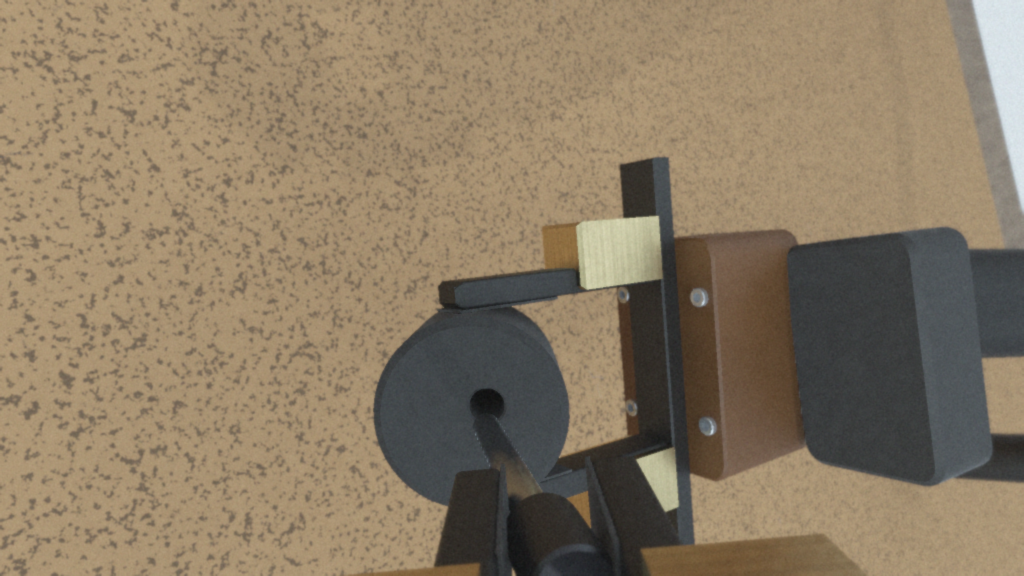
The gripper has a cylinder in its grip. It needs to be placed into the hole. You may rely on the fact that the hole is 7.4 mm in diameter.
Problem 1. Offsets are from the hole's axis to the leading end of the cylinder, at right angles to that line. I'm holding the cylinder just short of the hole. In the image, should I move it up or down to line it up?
up
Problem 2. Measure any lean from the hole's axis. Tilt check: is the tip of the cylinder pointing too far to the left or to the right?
left
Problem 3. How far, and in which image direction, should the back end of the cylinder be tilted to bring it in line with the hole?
10° to the left
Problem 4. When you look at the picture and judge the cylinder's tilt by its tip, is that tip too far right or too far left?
The tip is too far left.
